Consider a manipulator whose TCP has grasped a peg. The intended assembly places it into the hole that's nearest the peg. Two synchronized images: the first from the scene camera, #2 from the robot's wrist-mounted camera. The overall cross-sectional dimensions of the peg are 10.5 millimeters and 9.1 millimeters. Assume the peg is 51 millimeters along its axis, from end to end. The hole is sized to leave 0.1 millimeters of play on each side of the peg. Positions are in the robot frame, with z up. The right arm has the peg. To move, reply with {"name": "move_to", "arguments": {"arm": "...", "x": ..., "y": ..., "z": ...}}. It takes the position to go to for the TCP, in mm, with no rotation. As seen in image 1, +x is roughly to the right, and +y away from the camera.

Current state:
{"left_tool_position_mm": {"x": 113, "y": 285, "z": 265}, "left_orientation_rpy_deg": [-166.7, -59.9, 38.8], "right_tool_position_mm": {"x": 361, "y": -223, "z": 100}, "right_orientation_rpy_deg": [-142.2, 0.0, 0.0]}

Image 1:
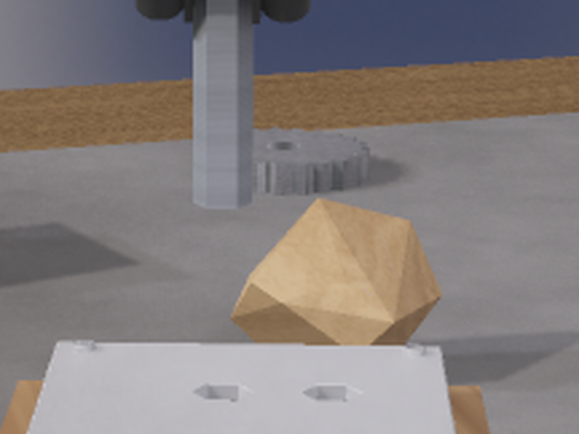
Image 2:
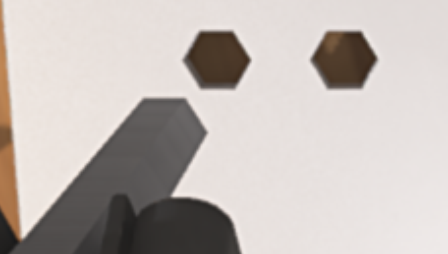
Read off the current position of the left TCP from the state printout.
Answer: {"x": 113, "y": 285, "z": 265}
